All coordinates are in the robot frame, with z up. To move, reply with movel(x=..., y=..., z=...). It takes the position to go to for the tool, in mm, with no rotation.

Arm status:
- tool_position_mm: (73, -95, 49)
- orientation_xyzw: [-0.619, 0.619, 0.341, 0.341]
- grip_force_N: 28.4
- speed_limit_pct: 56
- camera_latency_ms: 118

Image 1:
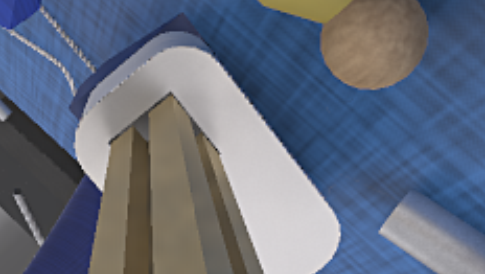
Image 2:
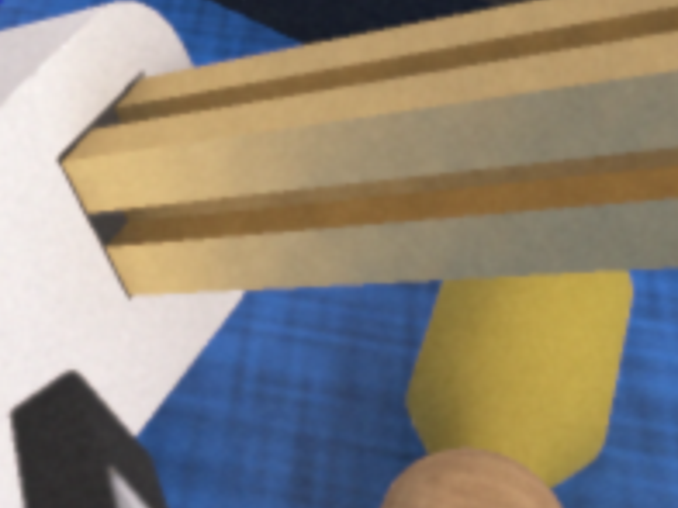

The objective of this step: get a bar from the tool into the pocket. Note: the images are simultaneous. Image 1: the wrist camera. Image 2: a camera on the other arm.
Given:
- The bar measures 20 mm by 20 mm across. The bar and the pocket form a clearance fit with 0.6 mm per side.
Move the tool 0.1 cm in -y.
movel(x=73, y=-96, z=49)
